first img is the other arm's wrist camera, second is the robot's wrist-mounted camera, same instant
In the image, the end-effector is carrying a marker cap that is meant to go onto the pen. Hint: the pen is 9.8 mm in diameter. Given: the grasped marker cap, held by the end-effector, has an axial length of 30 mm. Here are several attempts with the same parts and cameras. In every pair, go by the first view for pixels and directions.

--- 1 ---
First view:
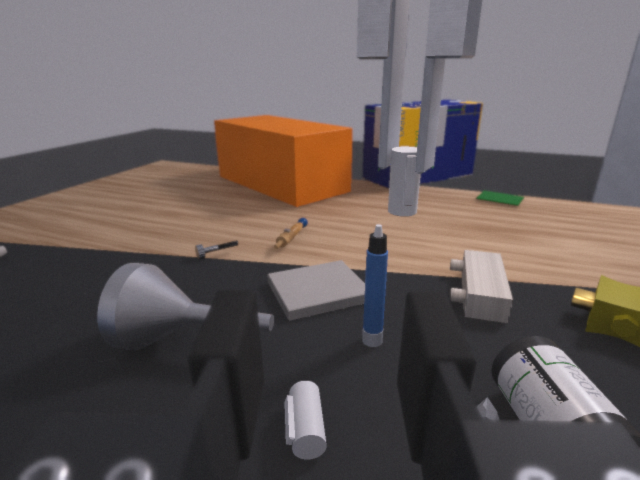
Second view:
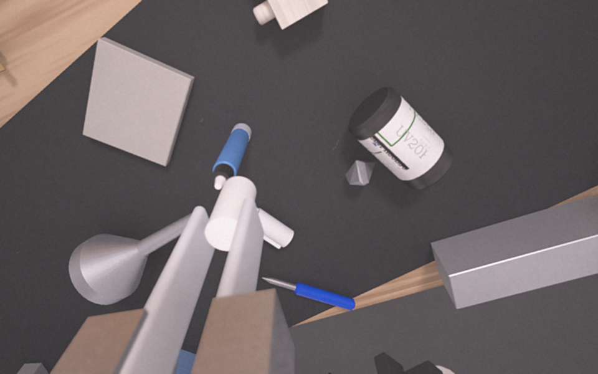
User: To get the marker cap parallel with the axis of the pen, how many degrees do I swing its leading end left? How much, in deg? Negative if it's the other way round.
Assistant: 0
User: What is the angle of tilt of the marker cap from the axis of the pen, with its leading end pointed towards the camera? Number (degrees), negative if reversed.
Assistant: 0
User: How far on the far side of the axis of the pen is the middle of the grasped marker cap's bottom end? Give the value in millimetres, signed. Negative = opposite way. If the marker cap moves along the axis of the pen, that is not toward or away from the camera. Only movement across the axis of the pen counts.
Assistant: -3.8
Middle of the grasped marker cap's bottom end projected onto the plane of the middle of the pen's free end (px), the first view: (400, 229)
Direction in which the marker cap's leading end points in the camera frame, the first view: [0.01, 0.91, 0.41]

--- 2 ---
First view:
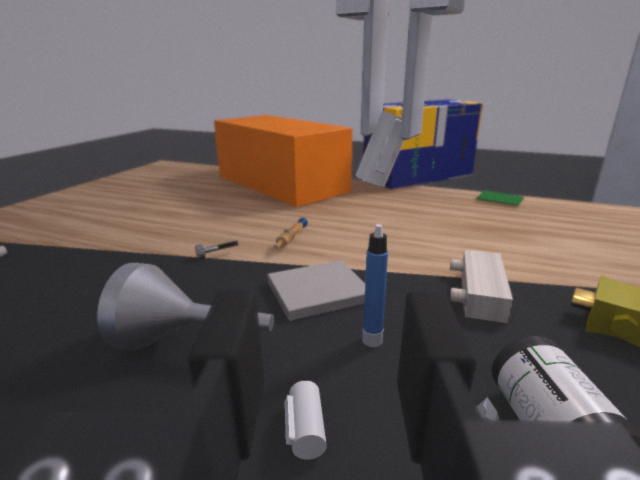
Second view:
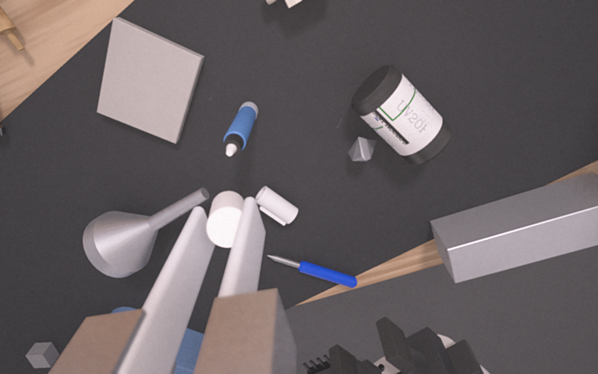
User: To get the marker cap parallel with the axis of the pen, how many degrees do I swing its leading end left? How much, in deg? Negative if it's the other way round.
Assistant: -20
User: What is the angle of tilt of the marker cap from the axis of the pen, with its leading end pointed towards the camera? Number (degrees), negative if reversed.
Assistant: 8
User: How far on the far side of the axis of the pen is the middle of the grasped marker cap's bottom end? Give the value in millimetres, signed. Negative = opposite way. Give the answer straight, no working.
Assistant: -12.6
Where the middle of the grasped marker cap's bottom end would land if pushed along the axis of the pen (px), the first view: (367, 234)
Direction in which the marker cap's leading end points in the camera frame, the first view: [-0.35, 0.89, 0.30]

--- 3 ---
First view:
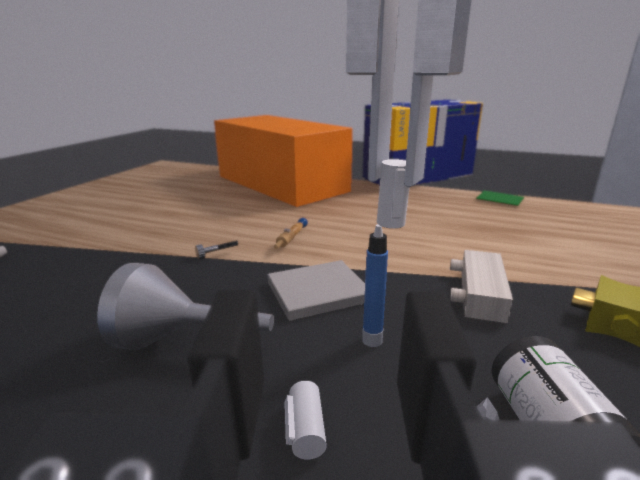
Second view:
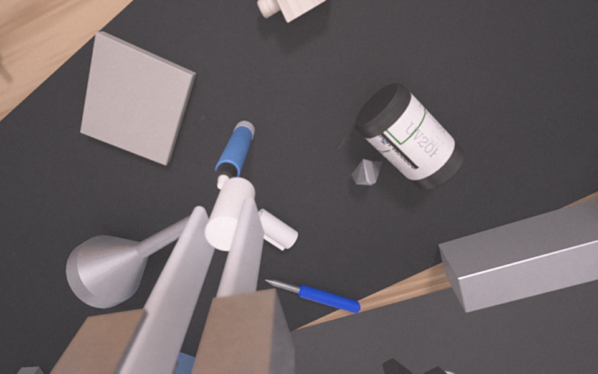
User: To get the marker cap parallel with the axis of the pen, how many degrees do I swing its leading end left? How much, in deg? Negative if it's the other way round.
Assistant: -2
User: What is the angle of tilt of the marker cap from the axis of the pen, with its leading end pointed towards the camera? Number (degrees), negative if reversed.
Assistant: 1
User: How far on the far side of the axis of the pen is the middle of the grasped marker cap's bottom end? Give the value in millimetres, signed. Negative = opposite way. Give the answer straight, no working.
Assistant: -5.2
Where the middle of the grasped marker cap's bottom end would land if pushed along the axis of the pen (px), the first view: (390, 230)
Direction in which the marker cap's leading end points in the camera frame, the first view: [-0.03, 0.92, 0.40]

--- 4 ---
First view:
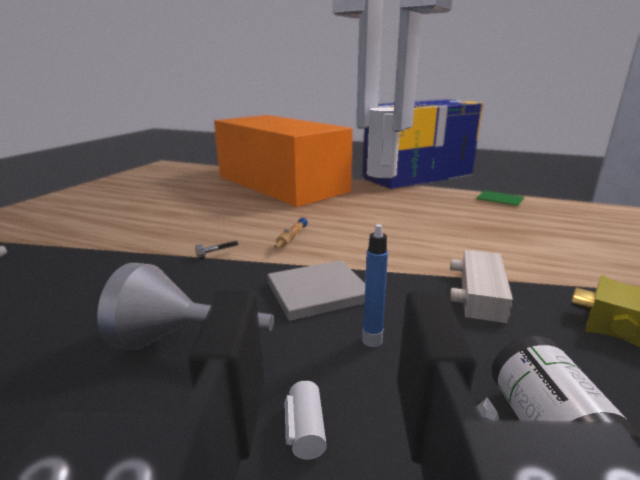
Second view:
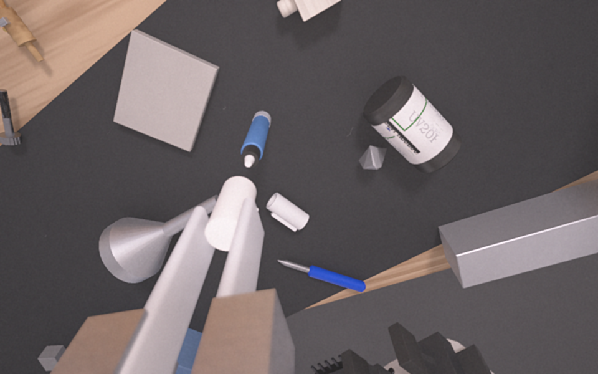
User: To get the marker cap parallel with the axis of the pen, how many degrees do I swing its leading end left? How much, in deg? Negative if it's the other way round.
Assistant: 0
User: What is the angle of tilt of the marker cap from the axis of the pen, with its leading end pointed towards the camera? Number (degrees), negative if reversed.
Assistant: 0
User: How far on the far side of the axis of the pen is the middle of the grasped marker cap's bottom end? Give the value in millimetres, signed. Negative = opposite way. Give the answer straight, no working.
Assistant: 0.0
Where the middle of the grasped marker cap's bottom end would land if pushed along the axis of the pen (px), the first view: (378, 225)
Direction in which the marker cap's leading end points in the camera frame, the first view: [0.01, 0.91, 0.41]

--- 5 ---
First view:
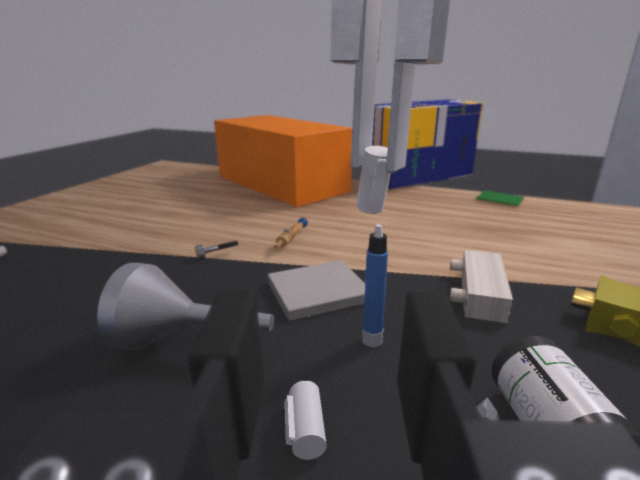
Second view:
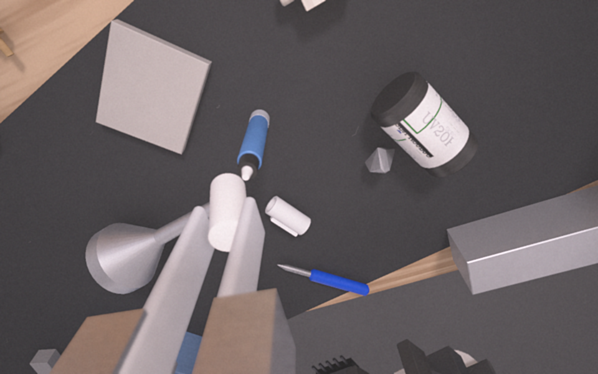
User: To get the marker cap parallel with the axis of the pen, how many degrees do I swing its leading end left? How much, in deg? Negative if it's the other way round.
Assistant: -7
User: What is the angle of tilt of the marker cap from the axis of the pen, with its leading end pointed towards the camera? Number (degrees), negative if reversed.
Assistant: -8
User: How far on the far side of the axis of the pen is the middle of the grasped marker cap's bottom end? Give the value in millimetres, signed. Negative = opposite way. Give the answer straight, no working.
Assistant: 3.5
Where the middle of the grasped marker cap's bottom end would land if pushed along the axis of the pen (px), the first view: (368, 222)
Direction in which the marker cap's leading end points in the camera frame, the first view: [-0.09, 0.84, 0.54]
